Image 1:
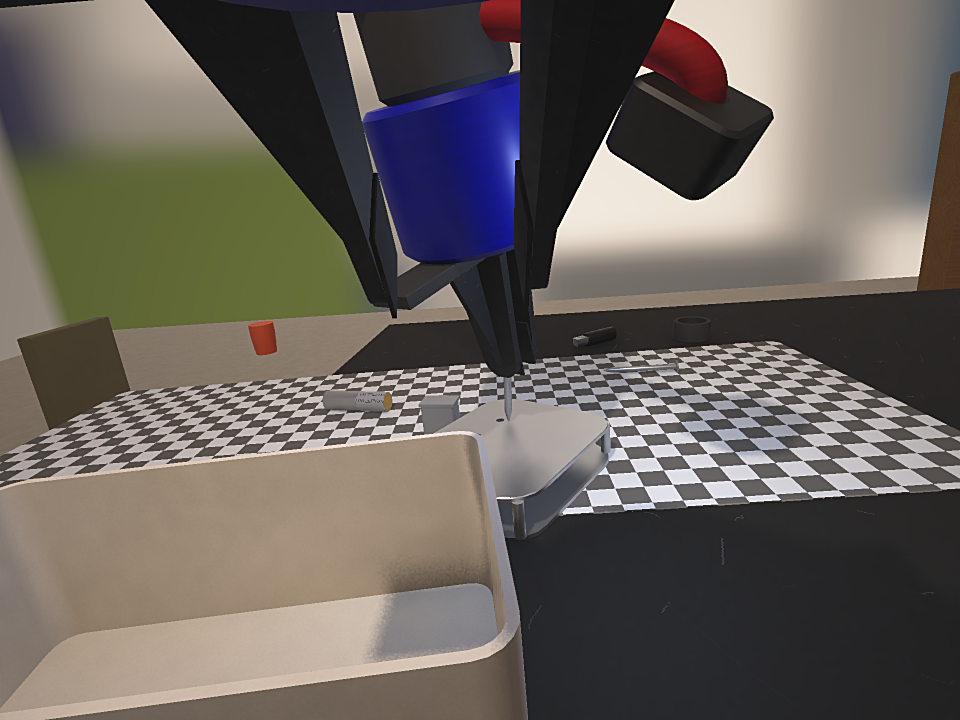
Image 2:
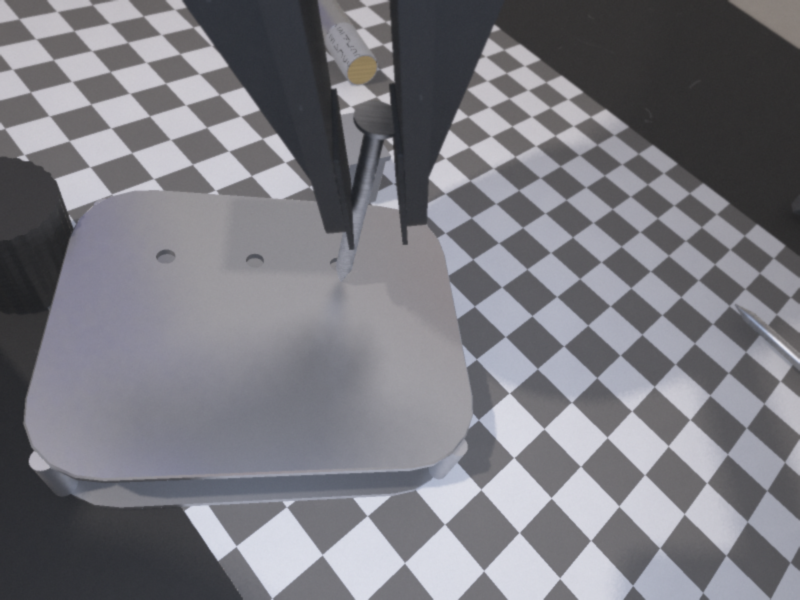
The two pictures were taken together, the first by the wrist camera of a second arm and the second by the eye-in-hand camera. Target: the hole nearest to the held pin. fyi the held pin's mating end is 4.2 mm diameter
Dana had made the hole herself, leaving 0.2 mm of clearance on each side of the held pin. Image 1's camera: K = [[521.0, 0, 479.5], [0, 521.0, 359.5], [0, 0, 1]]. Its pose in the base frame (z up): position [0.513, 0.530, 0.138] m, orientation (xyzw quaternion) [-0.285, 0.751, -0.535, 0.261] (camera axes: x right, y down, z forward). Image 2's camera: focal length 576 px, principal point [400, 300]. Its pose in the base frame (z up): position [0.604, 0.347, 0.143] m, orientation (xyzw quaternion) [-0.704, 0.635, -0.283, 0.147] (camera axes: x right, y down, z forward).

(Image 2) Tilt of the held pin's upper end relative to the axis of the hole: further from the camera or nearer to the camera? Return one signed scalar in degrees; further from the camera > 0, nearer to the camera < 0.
-3.5
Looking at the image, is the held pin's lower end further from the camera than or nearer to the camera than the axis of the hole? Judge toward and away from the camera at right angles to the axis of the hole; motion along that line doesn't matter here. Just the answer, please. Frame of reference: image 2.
Nearer
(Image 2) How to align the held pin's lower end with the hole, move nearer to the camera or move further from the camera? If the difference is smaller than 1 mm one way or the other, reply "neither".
Further
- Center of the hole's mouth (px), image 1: [500, 420]
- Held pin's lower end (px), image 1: [508, 421]
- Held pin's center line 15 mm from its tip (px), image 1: [508, 396]
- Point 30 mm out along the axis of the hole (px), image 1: [495, 369]
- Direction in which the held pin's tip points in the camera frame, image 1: [0.04, 0.94, 0.33]
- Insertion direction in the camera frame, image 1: [0.09, 0.95, 0.29]
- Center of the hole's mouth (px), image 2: [338, 264]
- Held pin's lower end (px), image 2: [340, 280]
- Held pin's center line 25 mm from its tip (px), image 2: [354, 221]
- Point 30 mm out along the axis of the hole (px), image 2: [355, 183]
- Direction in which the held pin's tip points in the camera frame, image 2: [-0.21, 0.52, 0.83]
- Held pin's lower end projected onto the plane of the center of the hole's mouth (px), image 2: [340, 280]
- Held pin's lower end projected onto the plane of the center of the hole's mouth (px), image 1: [508, 421]
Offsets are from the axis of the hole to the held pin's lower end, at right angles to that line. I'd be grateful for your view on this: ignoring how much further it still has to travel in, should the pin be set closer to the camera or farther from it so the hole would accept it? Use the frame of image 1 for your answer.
farther
